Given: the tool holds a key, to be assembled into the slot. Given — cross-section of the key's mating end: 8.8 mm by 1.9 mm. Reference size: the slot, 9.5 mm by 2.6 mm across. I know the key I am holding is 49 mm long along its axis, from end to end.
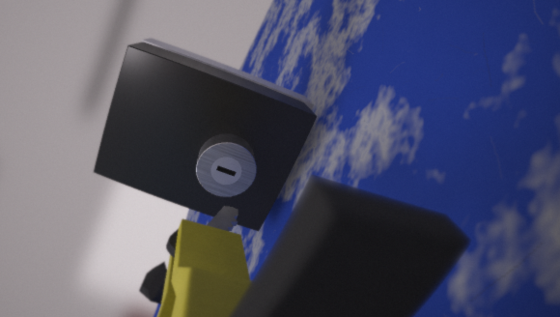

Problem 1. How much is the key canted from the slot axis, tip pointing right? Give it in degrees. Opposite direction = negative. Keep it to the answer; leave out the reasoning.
16
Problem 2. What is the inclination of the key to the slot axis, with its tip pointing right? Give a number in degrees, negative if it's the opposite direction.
16
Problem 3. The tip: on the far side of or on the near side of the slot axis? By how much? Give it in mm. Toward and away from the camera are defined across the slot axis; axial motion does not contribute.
far side, 8 mm
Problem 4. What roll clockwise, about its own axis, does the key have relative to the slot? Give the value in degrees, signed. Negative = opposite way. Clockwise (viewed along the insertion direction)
-1
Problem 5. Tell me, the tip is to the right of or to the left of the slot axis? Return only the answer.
right
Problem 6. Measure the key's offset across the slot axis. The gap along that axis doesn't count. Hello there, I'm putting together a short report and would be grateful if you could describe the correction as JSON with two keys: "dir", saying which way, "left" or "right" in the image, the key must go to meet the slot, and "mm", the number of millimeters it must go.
{"dir": "left", "mm": 3}
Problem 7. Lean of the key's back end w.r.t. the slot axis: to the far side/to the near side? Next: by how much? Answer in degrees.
near side, 13 degrees
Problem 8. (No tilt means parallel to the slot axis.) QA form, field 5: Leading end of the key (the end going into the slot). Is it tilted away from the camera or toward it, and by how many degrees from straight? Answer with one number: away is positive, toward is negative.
13°
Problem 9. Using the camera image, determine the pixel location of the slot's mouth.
(226, 171)
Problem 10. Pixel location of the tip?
(234, 210)
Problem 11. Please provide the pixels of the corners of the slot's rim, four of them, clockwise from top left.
(218, 165), (236, 171), (234, 176), (216, 170)
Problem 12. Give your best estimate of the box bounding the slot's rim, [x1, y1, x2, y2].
[216, 165, 236, 176]
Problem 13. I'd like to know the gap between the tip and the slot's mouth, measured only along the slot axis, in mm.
22 mm
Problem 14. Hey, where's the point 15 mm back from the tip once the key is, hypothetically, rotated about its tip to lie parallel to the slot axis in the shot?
(234, 230)
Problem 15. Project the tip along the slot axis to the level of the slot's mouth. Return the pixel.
(233, 186)
